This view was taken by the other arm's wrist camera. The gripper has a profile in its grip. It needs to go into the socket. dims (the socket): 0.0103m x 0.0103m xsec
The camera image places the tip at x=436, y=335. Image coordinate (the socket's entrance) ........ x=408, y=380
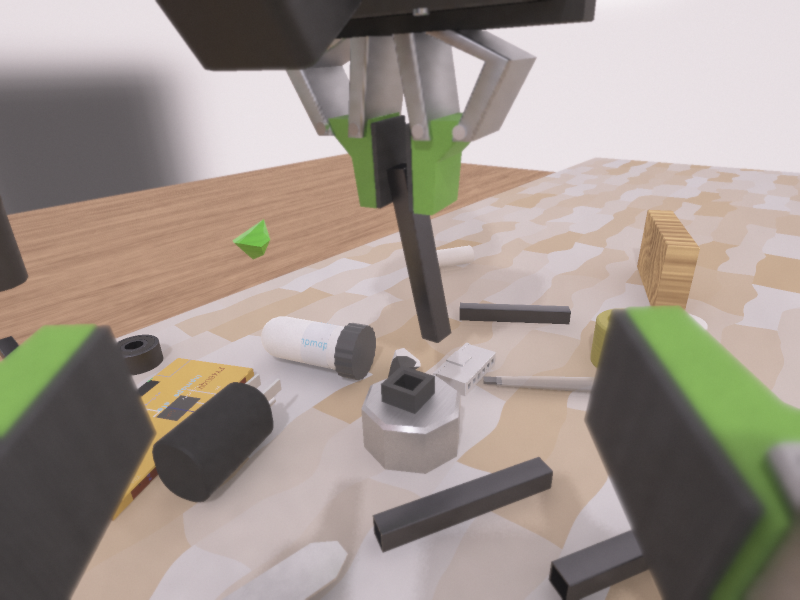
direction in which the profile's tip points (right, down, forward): [0.20, 0.88, 0.43]
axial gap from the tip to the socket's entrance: 21 mm
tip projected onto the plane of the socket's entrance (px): x=436, y=374

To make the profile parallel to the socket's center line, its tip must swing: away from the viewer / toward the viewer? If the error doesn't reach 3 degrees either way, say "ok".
ok

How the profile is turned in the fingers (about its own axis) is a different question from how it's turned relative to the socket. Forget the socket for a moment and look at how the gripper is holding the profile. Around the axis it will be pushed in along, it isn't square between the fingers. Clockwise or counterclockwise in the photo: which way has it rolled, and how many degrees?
clockwise, 13.5 degrees

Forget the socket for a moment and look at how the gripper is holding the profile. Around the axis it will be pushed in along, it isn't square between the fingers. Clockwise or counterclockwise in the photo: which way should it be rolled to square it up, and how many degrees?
counterclockwise, 13.5 degrees

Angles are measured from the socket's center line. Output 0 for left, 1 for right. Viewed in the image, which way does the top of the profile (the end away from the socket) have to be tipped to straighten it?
1

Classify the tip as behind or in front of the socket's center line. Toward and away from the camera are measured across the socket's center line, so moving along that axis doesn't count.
behind

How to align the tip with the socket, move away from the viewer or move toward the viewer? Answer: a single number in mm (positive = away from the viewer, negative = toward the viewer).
-5

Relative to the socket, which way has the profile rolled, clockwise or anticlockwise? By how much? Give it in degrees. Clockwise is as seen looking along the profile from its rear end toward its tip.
12.2 degrees clockwise

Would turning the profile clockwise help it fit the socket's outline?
No.
